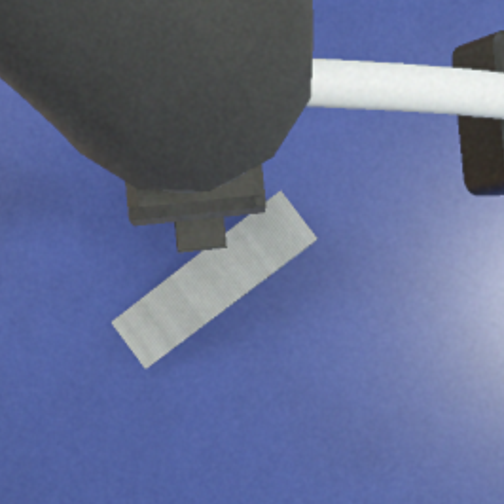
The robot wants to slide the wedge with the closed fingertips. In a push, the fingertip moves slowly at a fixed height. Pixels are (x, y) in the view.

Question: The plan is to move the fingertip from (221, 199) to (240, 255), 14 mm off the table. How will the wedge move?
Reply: It slides, and turns clockwise by about 20° (seen from above).
